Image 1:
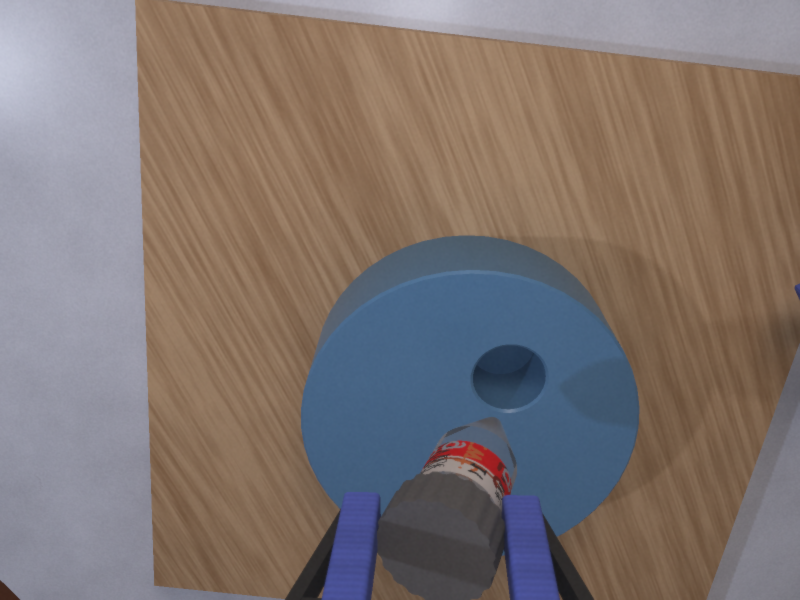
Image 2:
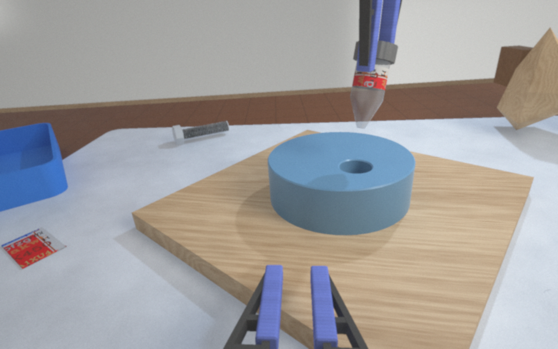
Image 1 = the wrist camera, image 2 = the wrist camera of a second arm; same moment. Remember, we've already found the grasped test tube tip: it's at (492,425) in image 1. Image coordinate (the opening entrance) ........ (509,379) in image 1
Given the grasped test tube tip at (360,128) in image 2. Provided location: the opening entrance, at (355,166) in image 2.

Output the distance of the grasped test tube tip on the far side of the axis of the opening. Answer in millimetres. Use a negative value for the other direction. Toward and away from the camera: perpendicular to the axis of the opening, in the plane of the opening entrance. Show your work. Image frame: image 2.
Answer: Image 2: tip at (360,128), opening at (355,166)
Image 1: tip at (492,425), opening at (509,379)
Let g be the gap along the axis, d the offset away from image 2's camera, and s the offset to the right in image 2
s ≈ 1.9 mm
In image 2 it looks 21.6 mm out along the axis: 0.91 g + 0.42 d = 21.6
In image 1 it looks -6.1 mm across the axis (right is positive): -0.99 d - 0.12 s = -6.1
Solving: g = 21.0 mm, d = 5.9 mm
Answer: 5.9
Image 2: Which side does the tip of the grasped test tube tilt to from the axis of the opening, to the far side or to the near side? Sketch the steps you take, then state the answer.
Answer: If it were straight, the grasped test tube would be seen about 71° from end-on
It's seen about 88° from end-on
Its rear end leans 88 - 71 = 17° to the far side, so its tip points to the near side
Answer: near side
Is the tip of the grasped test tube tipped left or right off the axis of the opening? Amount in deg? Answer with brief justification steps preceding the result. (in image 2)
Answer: Tip at (360,128)
30 mm back along its center line: (371,73)
If it were straight, that would be at (363,73)
The difference has a component of 7.8 px right
At about 1.91 px/mm, that's 7.8 / 1.91 = 4.1 mm
Its rear end leans asin(4.1 / 30) = 8° that way, so its tip points left
Answer: 8° left
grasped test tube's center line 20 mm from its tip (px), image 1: (470,473)
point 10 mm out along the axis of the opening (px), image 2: (356,150)
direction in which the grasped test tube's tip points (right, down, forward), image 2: [-0.14, 0.97, 0.20]
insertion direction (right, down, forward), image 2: [0.06, 0.90, 0.44]
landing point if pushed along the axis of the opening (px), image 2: (359,162)
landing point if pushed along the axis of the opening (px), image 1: (485,380)
